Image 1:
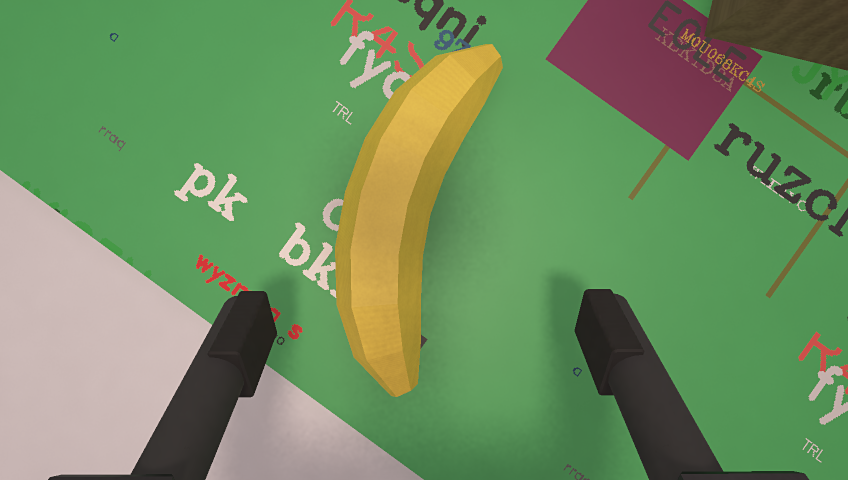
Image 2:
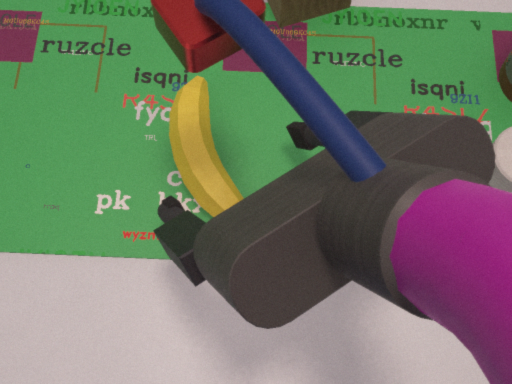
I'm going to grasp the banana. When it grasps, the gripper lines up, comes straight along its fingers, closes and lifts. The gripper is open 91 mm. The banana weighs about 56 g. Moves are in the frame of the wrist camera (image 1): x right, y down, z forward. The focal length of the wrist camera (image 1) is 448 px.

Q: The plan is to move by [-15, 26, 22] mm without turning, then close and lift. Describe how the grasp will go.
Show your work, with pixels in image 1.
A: Open fingertips: [250, 378] and [513, 377]
Their height above the table: 10 mm
Way in: clear.
The fingers overlap it by 3 mm from their tips.
They meet a corner or a slope.
That's too steep for friction to hold.
Answer: It slips out of the fingers as they lift.

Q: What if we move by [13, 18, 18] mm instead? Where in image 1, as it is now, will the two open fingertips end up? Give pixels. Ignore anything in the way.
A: [327, 357] and [597, 355]

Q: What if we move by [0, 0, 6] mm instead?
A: [279, 309] and [572, 307]
